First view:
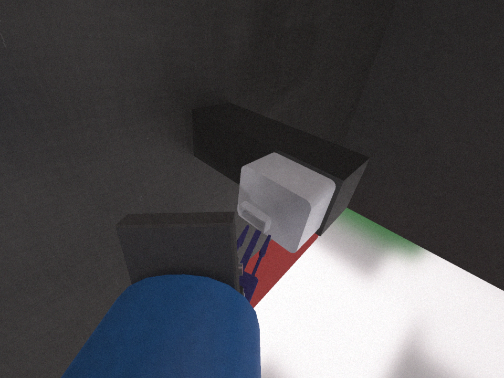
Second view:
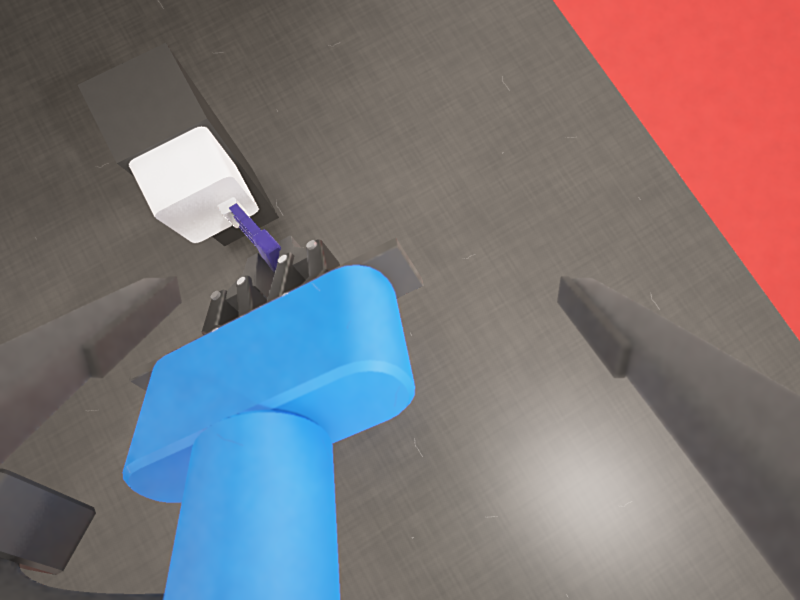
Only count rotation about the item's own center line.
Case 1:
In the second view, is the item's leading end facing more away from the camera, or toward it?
Away
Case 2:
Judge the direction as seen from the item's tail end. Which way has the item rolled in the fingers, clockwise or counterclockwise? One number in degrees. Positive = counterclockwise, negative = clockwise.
-21
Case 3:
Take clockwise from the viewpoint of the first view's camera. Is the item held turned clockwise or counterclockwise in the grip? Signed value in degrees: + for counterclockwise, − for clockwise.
-21
